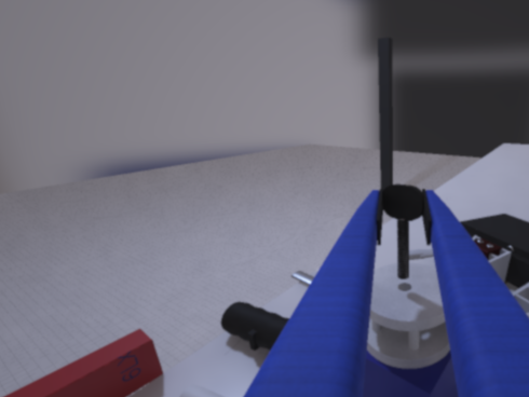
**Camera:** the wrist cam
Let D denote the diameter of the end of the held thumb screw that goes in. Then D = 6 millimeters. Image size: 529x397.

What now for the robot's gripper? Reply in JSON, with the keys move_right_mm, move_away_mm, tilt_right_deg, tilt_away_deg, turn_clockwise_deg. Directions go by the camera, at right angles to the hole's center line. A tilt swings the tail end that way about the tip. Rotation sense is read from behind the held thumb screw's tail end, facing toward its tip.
{"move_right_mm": 0.7, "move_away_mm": 3.0, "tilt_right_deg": 1, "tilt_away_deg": -6, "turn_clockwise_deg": 0}
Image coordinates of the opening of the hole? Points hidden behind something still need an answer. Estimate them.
(404, 286)
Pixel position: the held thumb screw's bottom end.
(403, 276)
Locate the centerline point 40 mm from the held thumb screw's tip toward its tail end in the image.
(402, 197)
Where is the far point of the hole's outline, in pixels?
(404, 282)
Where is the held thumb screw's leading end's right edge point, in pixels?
(409, 277)
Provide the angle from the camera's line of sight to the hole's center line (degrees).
55°
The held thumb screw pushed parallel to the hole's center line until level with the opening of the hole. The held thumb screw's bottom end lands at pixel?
(403, 290)
